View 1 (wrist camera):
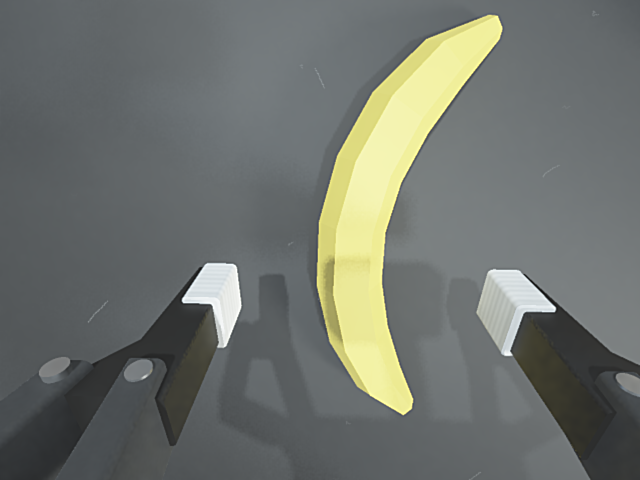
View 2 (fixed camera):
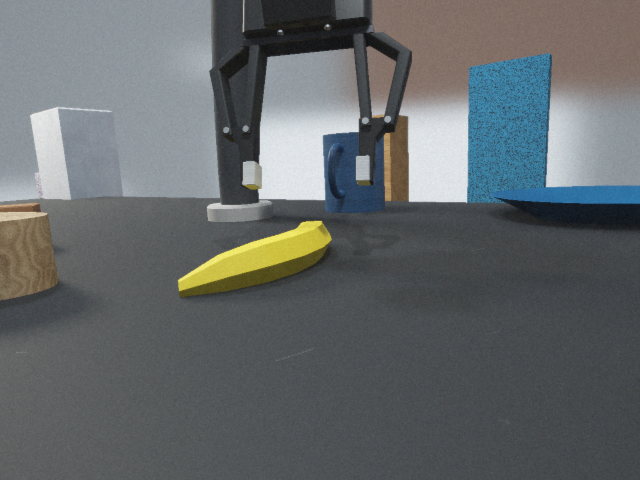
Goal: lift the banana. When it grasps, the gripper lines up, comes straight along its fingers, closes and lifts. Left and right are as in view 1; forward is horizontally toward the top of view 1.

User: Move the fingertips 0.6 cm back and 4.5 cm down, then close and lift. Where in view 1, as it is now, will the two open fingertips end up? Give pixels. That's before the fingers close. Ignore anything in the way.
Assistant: (268, 265) and (433, 268)

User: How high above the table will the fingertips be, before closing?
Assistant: 0.9 cm

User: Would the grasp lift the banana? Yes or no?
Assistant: Yes
